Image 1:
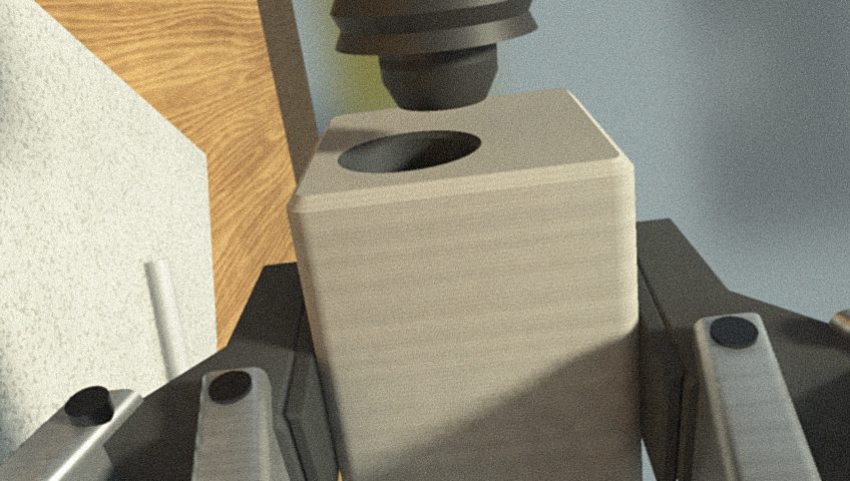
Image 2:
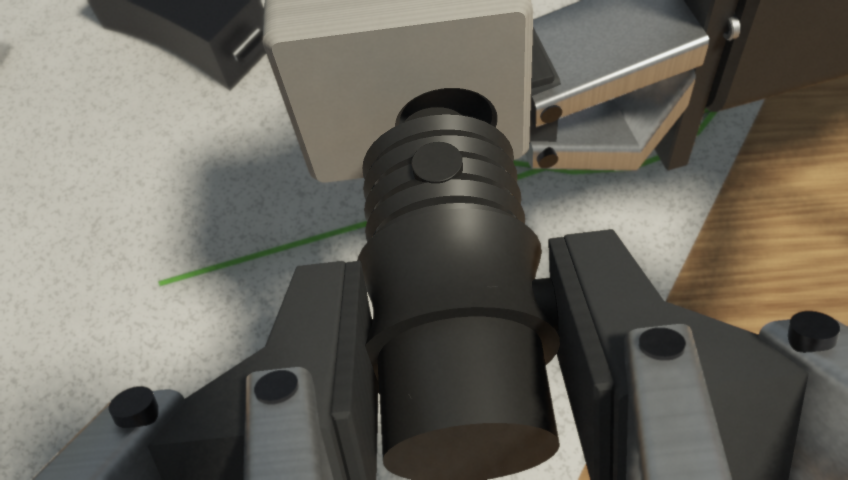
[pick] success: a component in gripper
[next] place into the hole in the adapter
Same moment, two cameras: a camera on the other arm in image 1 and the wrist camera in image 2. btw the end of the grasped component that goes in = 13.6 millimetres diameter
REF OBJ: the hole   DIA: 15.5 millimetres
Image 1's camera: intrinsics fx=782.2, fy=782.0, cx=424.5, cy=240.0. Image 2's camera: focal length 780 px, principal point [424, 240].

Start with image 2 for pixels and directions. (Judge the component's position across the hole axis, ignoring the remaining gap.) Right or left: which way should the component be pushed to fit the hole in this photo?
It should be pushed to the right.
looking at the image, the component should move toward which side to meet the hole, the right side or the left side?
the right side
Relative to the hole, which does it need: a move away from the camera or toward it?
away
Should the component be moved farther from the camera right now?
Yes
